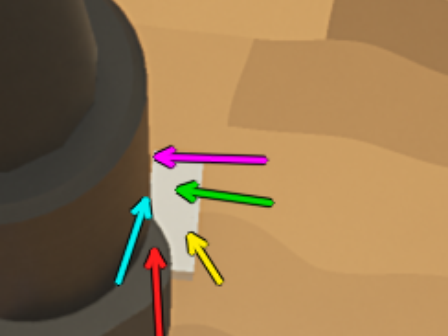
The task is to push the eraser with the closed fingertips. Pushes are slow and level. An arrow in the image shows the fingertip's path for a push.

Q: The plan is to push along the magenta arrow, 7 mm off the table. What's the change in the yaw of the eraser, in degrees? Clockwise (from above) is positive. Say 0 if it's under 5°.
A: -31
